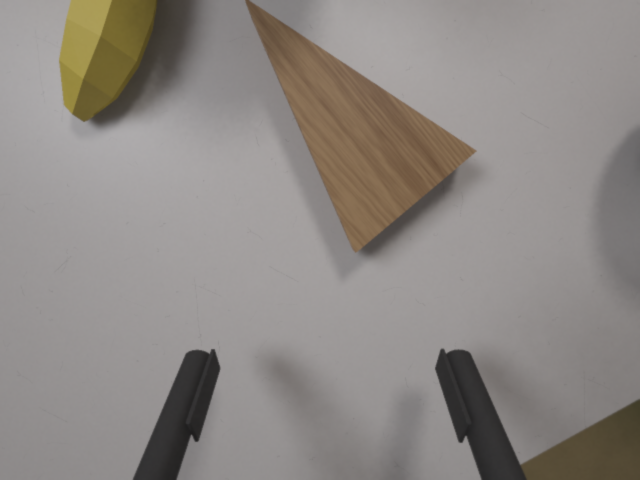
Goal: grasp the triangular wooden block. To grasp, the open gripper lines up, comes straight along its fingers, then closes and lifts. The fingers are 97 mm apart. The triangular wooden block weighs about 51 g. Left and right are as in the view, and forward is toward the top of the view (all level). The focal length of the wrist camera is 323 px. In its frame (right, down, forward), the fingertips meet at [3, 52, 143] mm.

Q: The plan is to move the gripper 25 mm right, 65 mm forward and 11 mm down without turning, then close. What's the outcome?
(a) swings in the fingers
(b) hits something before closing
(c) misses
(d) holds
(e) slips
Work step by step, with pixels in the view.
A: Open fingertips: [277, 212] and [487, 210]
Their height above the table: 21 mm
Way in: clear.
The fingers overlap it by 1 mm from their tips.
They meet a corner or a slope.
That's too steep for friction to hold.
Answer: e

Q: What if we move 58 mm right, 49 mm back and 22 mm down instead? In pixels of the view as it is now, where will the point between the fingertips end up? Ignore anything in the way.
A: [439, 433]

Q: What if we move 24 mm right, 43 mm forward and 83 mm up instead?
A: [465, 324]

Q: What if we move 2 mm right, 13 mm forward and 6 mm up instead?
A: [331, 335]

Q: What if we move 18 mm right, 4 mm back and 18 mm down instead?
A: [363, 350]

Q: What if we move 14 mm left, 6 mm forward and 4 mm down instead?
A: [297, 341]
